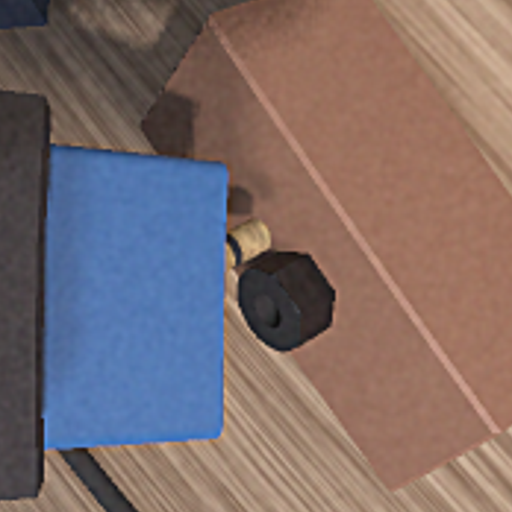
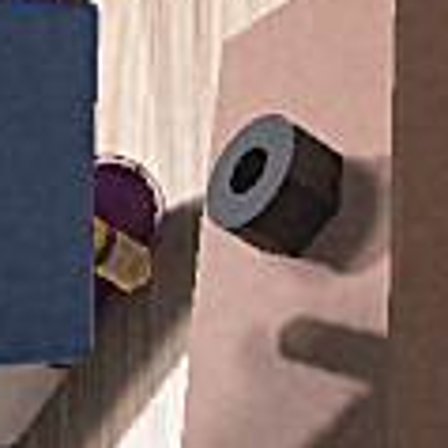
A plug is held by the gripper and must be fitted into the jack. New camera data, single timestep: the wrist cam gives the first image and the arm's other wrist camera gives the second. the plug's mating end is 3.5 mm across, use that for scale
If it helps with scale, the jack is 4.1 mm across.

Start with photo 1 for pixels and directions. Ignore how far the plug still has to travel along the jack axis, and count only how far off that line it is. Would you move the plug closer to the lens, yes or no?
No
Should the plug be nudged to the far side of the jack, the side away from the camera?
Yes
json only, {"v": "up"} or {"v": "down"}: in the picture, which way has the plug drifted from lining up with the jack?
{"v": "up"}
